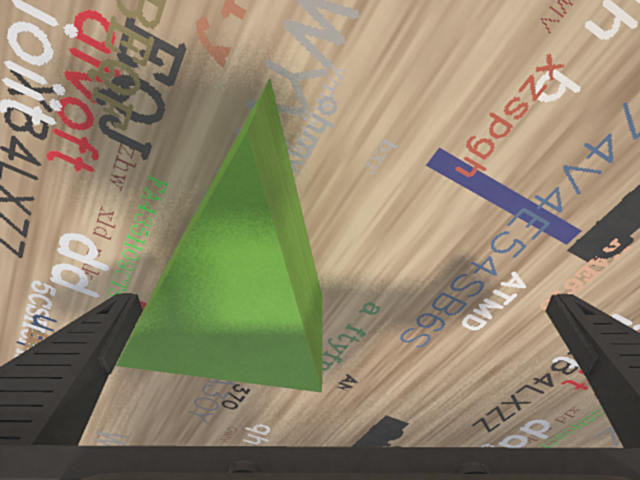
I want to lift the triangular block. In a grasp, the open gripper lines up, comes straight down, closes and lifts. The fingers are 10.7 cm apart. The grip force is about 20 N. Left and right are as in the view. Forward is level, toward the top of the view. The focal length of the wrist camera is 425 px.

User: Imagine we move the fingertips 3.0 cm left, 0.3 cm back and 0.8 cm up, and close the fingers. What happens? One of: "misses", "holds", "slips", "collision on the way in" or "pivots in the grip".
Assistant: misses

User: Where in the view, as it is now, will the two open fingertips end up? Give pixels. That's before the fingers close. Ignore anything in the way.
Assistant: (16, 332) and (439, 333)
